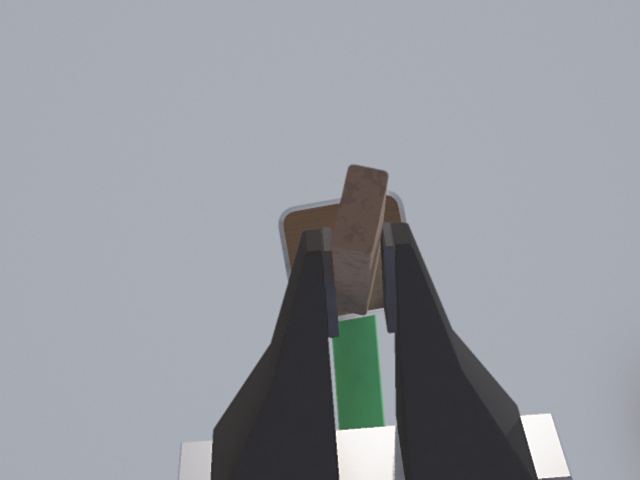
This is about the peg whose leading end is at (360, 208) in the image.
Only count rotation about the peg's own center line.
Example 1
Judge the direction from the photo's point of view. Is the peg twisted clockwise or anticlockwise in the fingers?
Clockwise

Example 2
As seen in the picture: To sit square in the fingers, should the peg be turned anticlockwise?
Yes

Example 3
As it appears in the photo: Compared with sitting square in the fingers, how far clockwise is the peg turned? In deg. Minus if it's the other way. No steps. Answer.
17
